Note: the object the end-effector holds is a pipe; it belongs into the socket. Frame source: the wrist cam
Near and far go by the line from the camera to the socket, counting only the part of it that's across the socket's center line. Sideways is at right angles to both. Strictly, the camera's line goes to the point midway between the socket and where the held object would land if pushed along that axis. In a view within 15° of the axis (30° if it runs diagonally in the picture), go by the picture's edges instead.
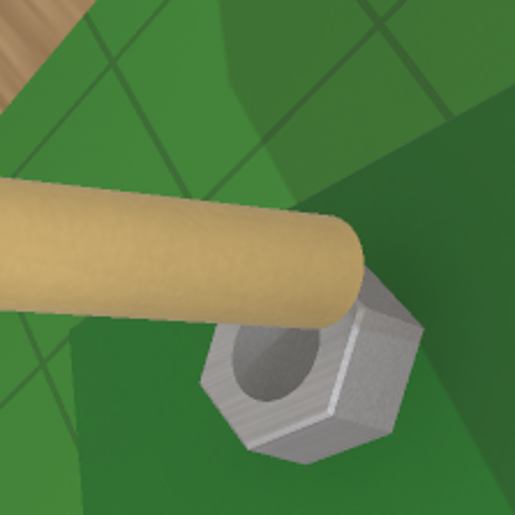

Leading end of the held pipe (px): (318, 272)
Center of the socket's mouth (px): (274, 347)
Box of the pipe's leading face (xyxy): [276, 215, 363, 329]
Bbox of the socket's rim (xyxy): [232, 292, 320, 401]
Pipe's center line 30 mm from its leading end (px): (35, 247)
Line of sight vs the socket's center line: 44°
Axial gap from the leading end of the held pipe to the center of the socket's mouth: 2.3 mm
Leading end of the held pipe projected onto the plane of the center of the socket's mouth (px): (336, 278)
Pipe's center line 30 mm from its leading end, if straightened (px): (53, 175)
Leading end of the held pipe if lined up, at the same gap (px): (257, 341)

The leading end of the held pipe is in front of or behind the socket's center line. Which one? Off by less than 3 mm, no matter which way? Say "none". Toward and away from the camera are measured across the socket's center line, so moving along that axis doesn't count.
In front

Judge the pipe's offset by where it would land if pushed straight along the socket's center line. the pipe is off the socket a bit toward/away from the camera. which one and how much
toward, 3.7 mm

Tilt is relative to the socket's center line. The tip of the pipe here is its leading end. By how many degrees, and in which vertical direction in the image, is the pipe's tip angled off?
10° up

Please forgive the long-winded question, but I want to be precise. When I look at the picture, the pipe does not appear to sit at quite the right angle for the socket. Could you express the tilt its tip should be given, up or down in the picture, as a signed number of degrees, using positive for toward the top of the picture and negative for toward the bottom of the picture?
-10°
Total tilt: 10°
